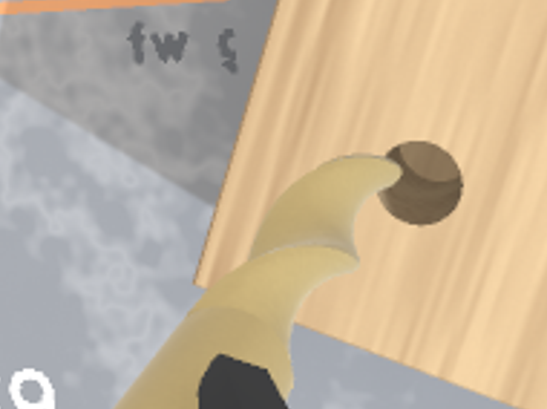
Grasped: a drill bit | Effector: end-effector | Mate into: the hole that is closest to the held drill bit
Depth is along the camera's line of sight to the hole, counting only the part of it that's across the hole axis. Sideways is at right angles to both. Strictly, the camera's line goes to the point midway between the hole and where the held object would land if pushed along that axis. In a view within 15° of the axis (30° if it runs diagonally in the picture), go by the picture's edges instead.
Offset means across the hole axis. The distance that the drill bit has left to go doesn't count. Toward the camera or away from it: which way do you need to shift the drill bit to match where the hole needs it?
Away
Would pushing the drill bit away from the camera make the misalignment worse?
No
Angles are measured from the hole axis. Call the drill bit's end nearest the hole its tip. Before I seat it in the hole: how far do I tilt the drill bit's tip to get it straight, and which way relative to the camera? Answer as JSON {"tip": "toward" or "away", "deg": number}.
{"tip": "away", "deg": 5}
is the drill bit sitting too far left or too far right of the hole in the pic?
too far left
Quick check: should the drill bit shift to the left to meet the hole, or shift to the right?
It should shift to the right.
